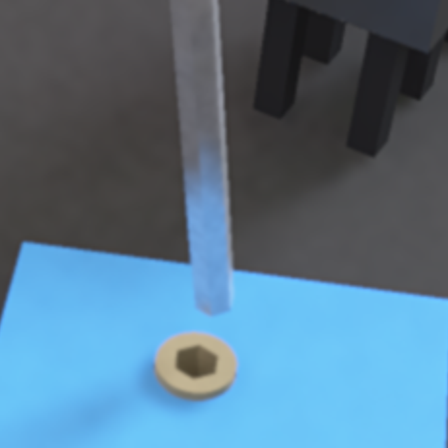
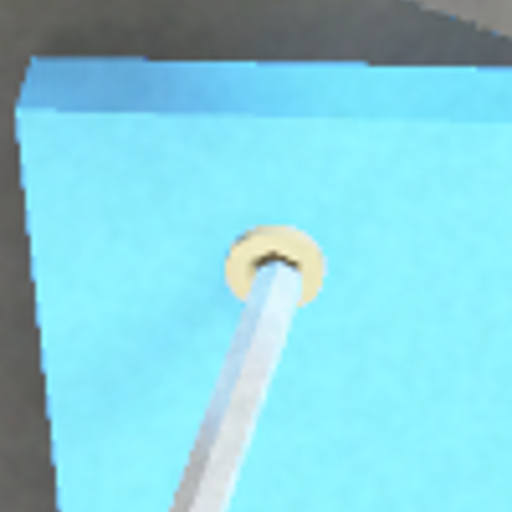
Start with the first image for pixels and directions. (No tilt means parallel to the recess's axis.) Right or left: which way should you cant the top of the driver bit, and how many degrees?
Right, 8 degrees
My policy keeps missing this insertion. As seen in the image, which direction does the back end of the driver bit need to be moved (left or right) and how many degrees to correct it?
Right, 8 degrees
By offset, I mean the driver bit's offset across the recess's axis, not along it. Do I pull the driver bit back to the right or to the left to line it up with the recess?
left
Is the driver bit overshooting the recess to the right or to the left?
right
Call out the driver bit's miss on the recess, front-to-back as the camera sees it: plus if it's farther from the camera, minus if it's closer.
+3 mm
